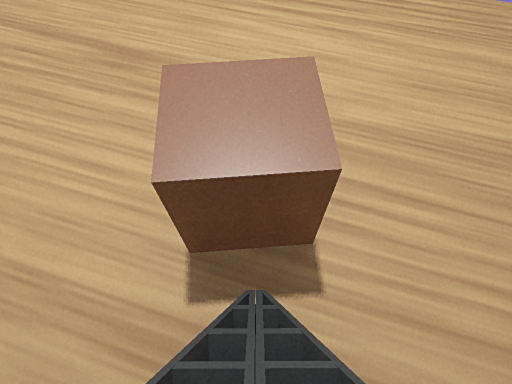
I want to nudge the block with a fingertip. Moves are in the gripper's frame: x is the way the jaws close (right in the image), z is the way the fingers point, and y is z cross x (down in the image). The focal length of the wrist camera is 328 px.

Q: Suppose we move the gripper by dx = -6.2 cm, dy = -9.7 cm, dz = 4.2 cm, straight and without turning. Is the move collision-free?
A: No.
